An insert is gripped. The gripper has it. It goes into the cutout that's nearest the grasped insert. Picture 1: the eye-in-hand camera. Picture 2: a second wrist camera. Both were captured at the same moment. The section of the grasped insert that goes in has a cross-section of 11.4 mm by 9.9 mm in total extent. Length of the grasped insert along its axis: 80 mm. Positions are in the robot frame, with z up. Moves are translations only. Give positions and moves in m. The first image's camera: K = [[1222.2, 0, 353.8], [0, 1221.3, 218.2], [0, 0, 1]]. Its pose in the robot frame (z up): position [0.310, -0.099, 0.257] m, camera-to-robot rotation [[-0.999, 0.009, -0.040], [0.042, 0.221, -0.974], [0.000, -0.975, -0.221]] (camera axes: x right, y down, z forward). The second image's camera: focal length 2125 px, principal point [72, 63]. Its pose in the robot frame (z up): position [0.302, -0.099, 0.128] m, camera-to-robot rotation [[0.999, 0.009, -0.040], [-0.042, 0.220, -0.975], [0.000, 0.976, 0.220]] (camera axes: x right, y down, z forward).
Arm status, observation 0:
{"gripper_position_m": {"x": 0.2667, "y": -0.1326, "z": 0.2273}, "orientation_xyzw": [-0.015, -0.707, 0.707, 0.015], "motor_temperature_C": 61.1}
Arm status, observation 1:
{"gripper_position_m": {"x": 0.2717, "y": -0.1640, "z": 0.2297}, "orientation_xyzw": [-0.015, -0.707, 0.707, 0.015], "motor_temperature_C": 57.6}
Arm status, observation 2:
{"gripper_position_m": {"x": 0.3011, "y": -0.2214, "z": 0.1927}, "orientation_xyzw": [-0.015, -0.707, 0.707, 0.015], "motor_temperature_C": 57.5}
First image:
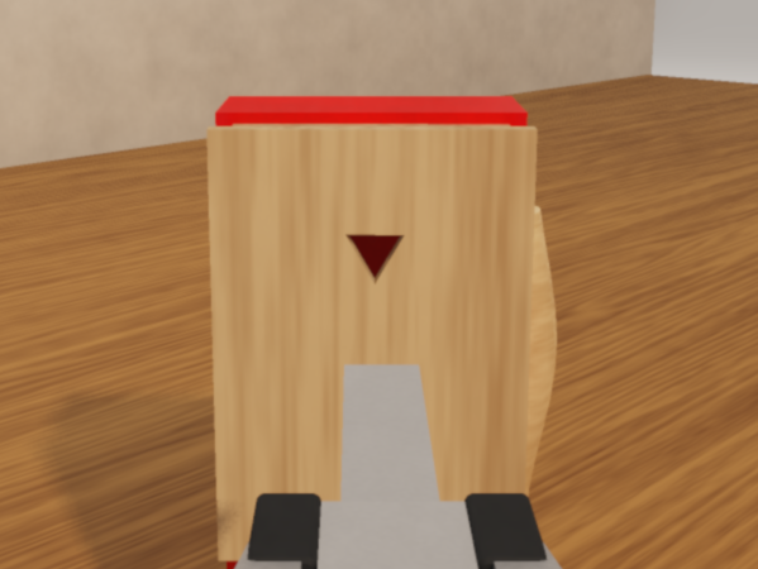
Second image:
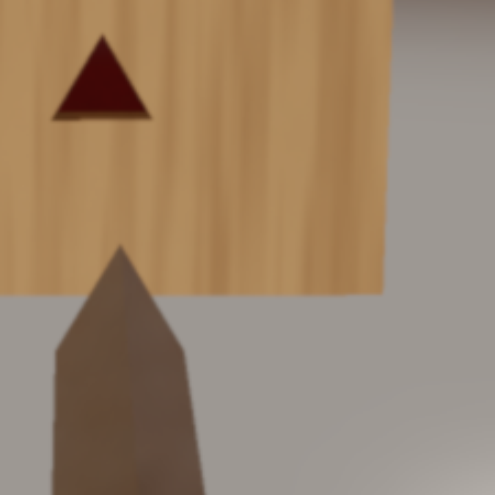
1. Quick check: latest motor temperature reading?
57.5 C
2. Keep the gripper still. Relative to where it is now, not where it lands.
{"x": 0.0000, "y": 0.0000, "z": 0.0000}
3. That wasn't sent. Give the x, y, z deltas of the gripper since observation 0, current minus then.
{"x": 0.0344, "y": -0.0888, "z": -0.0346}
